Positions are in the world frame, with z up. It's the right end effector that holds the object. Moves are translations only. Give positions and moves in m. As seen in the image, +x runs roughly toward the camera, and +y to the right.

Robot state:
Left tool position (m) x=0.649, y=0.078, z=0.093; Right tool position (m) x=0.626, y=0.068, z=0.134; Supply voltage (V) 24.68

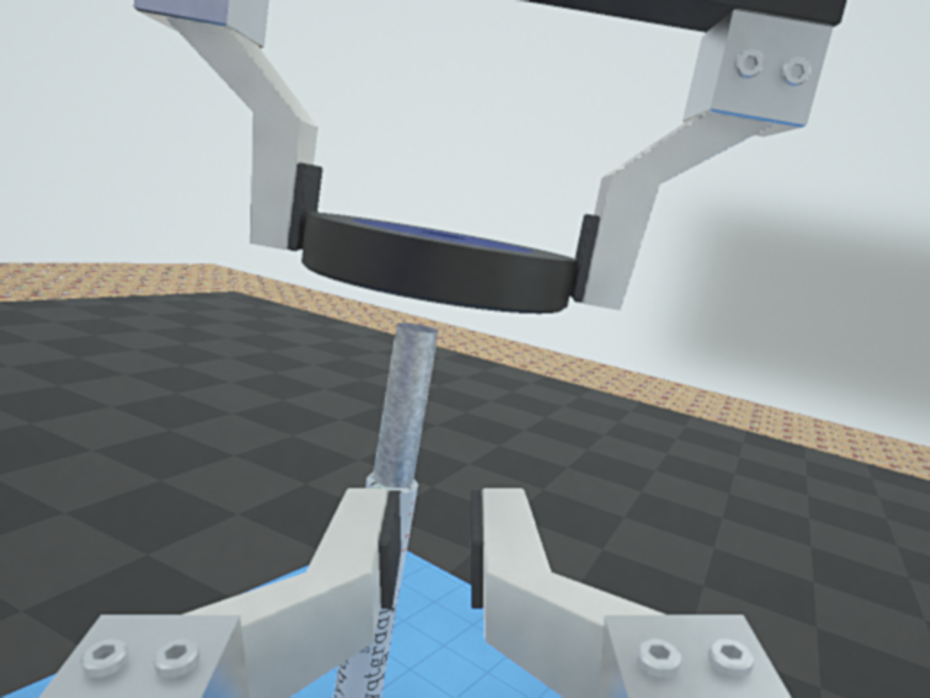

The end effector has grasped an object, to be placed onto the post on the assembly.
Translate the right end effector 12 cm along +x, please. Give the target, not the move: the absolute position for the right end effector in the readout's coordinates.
x=0.746, y=0.068, z=0.134
